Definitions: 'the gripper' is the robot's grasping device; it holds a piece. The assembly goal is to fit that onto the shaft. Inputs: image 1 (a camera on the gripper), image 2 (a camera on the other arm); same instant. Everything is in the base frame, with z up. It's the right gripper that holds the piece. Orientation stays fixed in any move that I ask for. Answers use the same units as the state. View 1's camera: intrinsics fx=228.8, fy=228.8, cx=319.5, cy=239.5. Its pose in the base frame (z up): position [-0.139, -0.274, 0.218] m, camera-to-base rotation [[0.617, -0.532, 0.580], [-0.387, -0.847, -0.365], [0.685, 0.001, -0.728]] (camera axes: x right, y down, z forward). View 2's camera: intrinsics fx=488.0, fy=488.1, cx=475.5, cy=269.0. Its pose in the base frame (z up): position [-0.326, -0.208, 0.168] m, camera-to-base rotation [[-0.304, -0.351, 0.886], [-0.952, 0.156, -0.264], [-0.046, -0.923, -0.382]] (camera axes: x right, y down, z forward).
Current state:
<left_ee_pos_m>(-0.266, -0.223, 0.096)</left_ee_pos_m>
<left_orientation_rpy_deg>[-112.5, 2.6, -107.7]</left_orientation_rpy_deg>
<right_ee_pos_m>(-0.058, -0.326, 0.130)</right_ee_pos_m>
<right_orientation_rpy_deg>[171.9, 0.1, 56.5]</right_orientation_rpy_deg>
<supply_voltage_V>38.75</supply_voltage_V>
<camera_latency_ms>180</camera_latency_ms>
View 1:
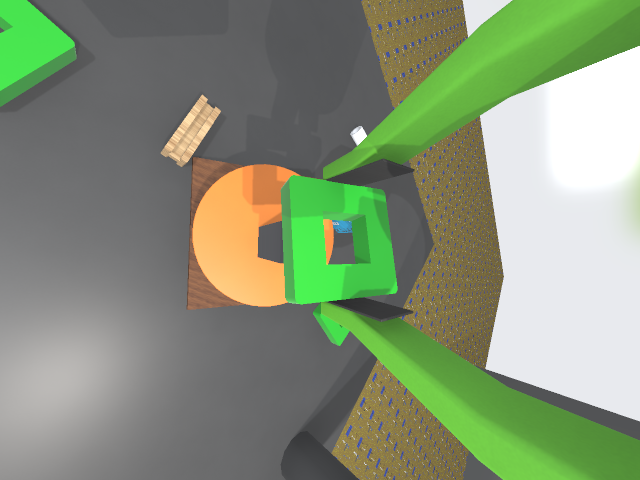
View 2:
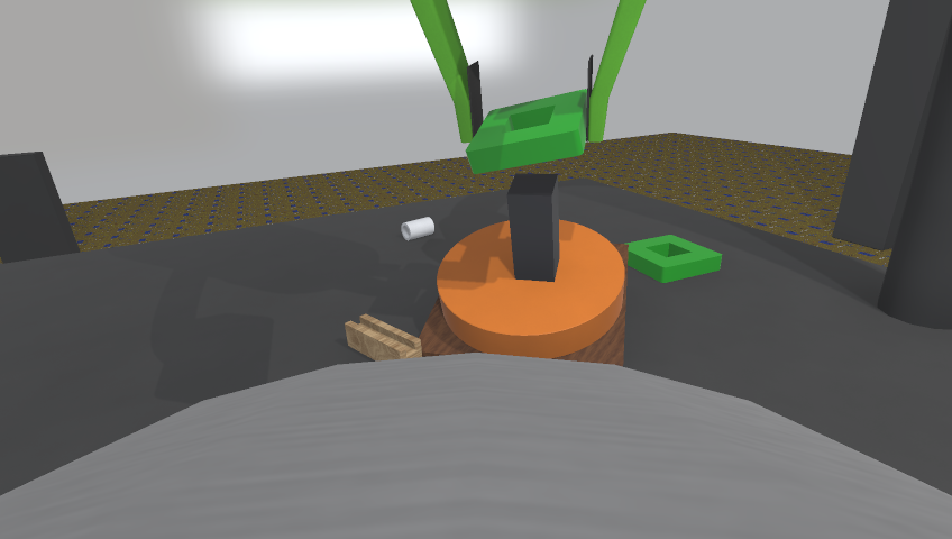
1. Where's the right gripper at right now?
(-0.058, -0.326, 0.130)

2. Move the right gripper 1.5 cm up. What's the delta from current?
(0.000, 0.000, 0.015)

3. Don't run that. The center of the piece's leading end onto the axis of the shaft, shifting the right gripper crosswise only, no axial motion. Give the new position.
(-0.068, -0.320, 0.127)
